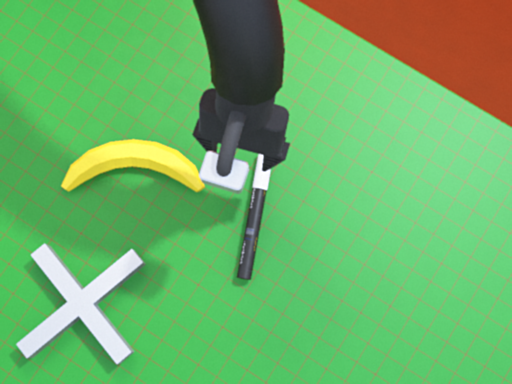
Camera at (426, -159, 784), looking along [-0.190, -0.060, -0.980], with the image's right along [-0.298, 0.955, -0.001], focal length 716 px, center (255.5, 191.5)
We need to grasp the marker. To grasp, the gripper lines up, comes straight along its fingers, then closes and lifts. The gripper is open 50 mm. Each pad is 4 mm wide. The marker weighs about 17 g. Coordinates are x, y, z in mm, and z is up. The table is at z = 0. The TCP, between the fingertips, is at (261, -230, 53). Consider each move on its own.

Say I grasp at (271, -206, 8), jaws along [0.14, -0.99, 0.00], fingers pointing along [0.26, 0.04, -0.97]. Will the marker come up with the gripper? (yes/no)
yes

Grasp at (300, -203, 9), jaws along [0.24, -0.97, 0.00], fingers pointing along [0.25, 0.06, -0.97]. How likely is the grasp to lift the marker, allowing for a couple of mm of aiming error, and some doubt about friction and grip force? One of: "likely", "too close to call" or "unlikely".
likely
